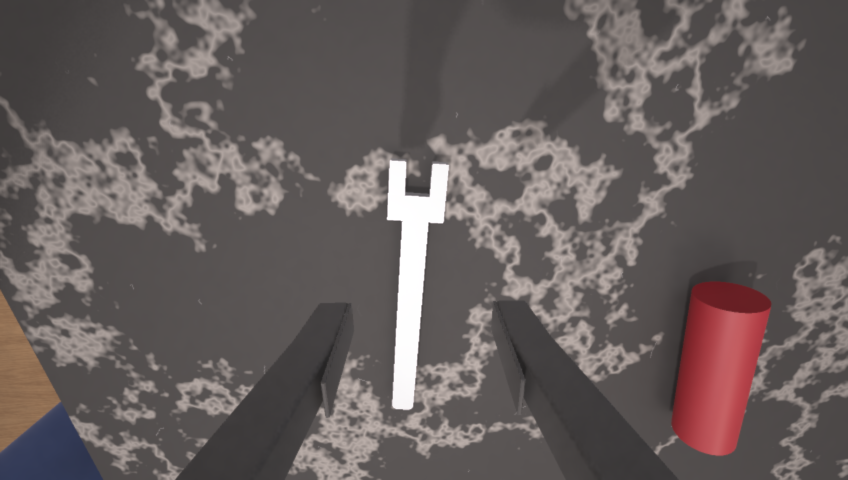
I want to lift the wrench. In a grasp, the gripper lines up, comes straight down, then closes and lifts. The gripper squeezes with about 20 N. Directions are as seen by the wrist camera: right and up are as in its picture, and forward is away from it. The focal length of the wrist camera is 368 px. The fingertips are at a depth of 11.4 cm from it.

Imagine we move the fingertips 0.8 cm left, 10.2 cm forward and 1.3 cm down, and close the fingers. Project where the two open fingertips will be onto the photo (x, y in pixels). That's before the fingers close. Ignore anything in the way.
[372, 303] and [445, 302]

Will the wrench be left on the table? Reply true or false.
false
